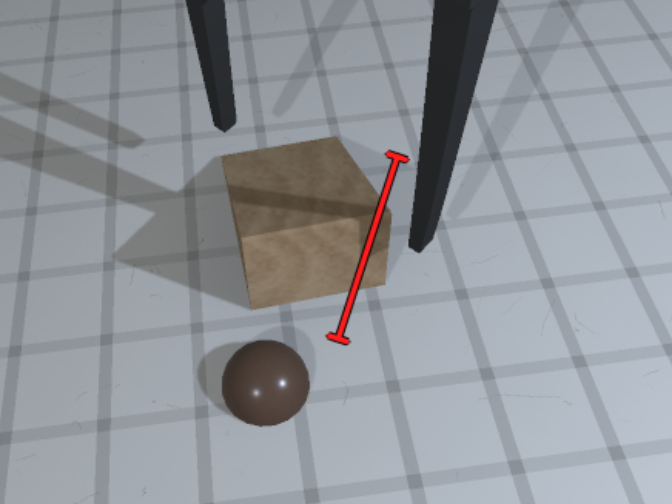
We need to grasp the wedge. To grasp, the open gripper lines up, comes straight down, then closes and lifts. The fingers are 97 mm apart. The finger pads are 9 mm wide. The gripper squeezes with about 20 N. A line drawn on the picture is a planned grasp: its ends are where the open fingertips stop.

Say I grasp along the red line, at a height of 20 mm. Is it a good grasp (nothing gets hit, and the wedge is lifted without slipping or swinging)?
No
